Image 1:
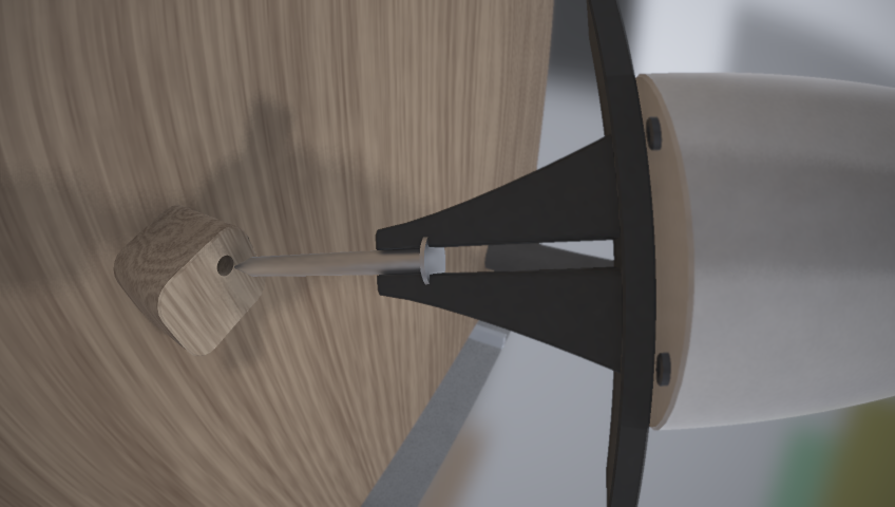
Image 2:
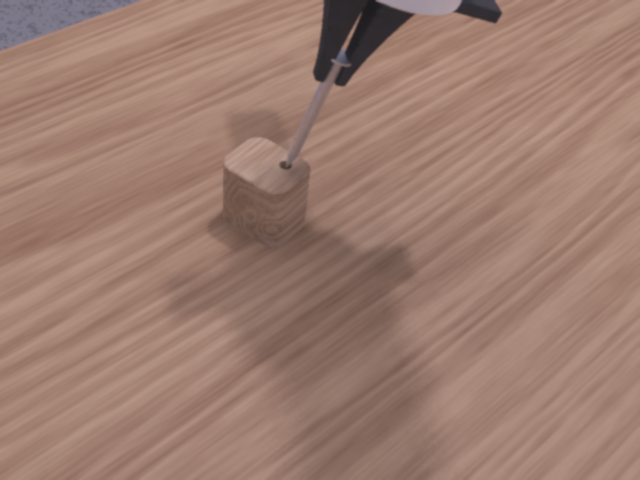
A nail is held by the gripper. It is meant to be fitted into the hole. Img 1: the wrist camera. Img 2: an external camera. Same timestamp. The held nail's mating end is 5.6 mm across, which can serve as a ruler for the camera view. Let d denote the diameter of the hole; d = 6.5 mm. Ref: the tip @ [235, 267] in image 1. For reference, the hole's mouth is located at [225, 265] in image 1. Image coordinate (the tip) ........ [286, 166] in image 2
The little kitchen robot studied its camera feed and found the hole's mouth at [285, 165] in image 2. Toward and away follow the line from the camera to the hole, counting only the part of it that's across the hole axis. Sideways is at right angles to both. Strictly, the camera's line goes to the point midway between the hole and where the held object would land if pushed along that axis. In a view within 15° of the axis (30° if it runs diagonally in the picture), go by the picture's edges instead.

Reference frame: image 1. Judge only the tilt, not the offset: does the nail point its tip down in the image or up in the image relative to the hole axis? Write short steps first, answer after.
Tip at [235, 267]
50 mm back along its center line: [374, 262]
If it were straight, that would be at [368, 326]
The difference has a component of 60.1 px up in the image
At about 4.28 px/mm, that's 60.1 / 4.28 = 14.0 mm
Its rear end leans asin(14.0 / 50) = 16° that way, so its tip points down in the image
Answer: Down

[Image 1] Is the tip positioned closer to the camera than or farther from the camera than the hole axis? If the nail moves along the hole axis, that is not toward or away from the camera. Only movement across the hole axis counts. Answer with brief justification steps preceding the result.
Image 1: tip at [235, 267], hole at [225, 265]
Image 2: tip at [286, 166], hole at [285, 165]
Let g be the gap along the axis, d the offset away from image 1's camera, and s the offset downward in image 1
s ≈ -0.9 mm
In image 1 it looks 3.0 mm out along the axis: 0.65 g + 0.76 d = 3.0
In image 2 it looks -0.8 mm out along the axis: 0.76 g - 0.65 d + 0.08 s = -0.8
Solving: g = 1.4 mm, d = 2.8 mm
Answer: Farther

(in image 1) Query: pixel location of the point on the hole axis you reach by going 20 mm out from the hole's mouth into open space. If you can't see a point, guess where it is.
[268, 286]

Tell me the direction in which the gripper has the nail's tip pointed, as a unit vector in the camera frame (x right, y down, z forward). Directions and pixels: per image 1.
[-0.94, 0.04, 0.34]

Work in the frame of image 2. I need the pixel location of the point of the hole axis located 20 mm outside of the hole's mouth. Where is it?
[288, 132]

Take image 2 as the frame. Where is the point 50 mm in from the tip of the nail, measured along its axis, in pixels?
[326, 83]

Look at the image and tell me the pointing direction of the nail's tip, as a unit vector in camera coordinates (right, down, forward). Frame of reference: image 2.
[-0.38, 0.68, 0.63]

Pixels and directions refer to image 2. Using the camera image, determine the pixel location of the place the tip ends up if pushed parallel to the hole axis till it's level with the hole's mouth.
[286, 169]

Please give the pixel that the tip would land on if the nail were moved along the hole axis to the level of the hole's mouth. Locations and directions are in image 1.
[232, 265]

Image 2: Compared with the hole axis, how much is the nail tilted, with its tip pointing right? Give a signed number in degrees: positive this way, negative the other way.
-17
